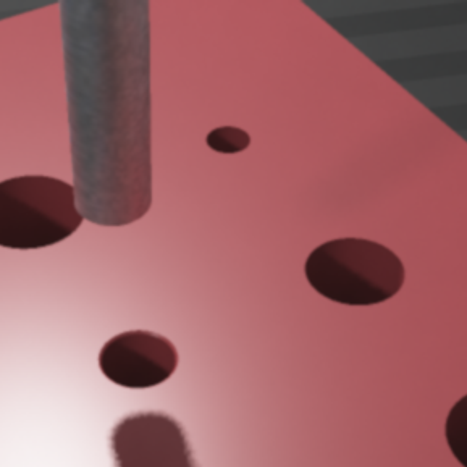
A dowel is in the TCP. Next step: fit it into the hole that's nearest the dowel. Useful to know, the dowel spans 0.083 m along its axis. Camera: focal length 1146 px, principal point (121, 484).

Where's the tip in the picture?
(113, 204)
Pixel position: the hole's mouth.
(138, 358)
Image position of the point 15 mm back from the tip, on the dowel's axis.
(109, 111)
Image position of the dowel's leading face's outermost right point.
(147, 202)
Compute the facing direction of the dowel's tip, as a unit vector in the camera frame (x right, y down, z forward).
[0.03, 0.60, 0.80]
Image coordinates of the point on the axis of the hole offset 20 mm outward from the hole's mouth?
(135, 262)
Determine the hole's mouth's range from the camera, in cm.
18.1 cm
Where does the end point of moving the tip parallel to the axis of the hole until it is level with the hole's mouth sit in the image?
(119, 343)
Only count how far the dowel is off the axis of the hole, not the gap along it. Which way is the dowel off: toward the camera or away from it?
Away from the camera, 4 mm.
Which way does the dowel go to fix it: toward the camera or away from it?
Toward the camera, 4 mm.
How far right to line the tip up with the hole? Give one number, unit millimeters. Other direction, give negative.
3
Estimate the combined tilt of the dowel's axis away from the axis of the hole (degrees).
0
